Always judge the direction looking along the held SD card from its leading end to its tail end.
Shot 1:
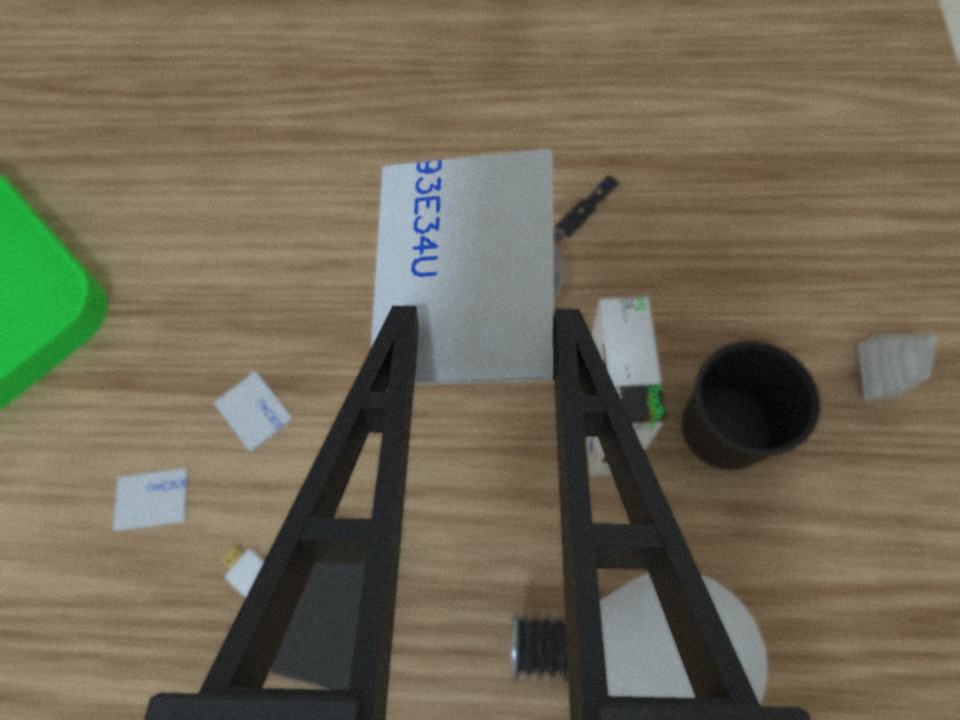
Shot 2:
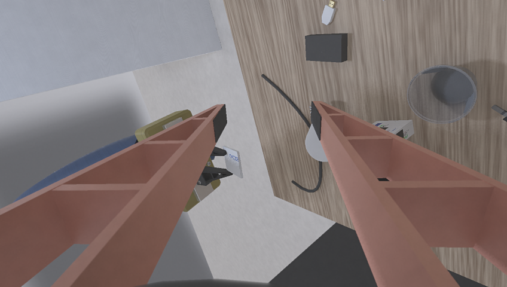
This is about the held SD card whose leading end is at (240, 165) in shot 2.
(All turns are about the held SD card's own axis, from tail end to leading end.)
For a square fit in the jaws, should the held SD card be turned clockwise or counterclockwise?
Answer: counterclockwise
